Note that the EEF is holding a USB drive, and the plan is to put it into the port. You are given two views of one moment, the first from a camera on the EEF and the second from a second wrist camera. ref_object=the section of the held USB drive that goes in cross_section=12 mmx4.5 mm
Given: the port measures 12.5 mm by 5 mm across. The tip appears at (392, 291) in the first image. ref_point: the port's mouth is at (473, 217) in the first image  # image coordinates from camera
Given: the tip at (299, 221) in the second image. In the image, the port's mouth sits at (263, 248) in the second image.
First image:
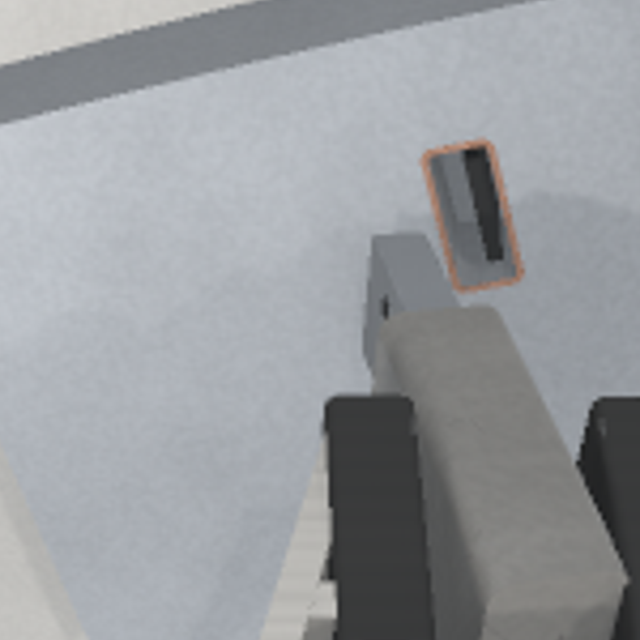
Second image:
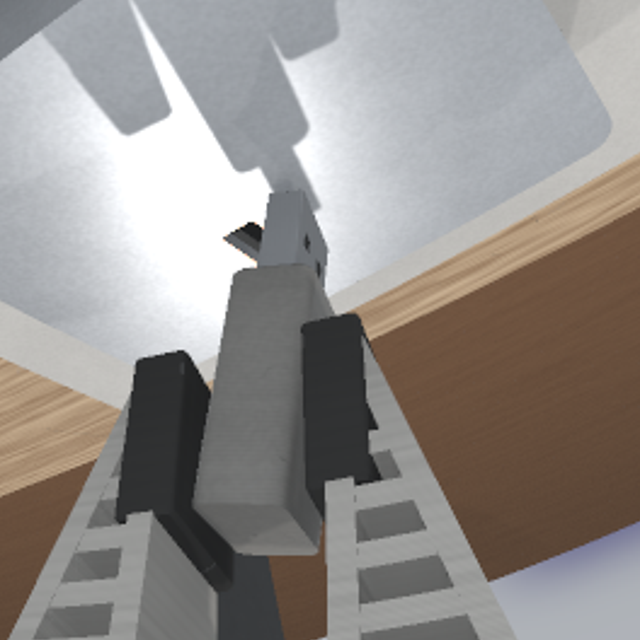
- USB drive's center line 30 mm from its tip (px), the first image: (499, 543)
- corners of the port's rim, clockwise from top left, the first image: (426, 156), (487, 144), (518, 277), (460, 288)
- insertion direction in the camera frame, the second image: [-0.17, -0.73, 0.66]
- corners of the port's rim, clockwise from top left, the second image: (220, 237), (251, 219), (304, 258), (274, 274)
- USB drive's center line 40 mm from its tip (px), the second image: (258, 526)

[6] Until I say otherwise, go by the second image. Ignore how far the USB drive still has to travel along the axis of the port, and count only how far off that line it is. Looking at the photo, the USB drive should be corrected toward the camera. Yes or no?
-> No

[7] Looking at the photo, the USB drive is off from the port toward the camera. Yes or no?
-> Yes
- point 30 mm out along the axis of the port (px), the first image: (483, 421)

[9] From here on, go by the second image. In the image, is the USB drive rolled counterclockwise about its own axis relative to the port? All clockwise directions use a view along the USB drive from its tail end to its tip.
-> no

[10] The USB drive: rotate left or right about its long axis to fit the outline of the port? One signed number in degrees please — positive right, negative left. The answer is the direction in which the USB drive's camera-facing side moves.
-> -18

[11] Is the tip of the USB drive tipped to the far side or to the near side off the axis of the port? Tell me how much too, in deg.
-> far side, 4°

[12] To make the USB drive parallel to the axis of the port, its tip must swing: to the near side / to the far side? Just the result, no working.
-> near side

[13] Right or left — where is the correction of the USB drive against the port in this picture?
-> Left
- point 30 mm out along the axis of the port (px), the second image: (310, 455)
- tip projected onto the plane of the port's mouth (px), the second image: (296, 207)
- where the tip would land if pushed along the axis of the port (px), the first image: (392, 278)
